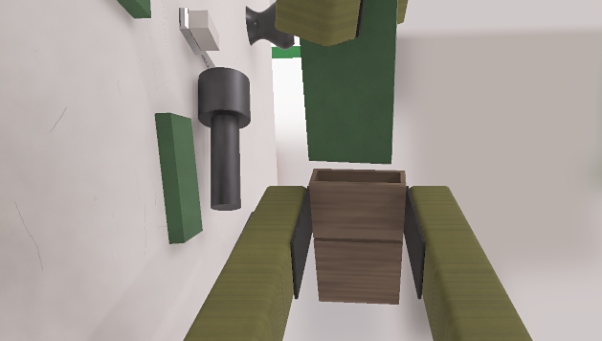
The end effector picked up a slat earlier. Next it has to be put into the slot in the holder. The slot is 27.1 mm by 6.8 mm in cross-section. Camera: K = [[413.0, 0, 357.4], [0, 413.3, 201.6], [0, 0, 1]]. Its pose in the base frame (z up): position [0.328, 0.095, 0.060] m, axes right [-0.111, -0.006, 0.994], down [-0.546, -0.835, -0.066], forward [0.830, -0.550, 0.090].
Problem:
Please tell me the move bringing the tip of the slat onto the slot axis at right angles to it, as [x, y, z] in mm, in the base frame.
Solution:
[-3.8, 0.0, 1.9]
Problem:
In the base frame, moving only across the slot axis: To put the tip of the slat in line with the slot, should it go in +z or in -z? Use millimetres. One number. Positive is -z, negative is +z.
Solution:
-1.9
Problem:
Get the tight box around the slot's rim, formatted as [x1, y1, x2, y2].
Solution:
[314, 170, 400, 183]
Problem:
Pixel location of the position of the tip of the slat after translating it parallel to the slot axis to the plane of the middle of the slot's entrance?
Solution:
(351, 171)
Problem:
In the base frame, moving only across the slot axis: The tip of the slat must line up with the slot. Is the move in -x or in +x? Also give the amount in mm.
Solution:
-x, 3.8 mm
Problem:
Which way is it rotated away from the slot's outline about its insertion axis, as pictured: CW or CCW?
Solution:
CW
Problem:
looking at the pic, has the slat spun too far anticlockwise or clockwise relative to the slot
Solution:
clockwise
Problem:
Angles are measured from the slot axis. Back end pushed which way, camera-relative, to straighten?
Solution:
Toward the camera.
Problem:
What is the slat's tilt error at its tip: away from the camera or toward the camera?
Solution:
The tip is off by 2° toward the camera.
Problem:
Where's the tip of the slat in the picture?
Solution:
(350, 158)
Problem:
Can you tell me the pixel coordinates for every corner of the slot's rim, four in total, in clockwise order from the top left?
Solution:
(317, 170), (400, 172), (400, 183), (314, 180)
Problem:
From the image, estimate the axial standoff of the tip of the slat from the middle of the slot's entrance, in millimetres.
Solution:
4.5 mm
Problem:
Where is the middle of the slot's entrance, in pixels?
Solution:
(358, 176)
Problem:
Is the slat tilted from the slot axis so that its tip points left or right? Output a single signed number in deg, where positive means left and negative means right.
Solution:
0
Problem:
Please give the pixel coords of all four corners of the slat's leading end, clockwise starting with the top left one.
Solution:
(312, 153), (392, 156), (391, 164), (308, 161)
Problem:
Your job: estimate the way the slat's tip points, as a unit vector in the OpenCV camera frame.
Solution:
[0.01, 0.86, 0.52]
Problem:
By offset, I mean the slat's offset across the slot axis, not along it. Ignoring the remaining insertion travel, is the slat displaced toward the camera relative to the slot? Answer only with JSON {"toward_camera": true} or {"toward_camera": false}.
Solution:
{"toward_camera": false}
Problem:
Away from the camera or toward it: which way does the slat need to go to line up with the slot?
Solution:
toward
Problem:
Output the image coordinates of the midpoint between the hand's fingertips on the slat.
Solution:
(346, 25)
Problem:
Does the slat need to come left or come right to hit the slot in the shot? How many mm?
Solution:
Right, 2.2 mm
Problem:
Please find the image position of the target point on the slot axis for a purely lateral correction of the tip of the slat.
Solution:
(357, 164)
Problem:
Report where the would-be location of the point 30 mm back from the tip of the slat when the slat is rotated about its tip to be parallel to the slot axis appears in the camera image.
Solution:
(348, 63)
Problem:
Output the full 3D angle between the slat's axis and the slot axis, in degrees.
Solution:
2°
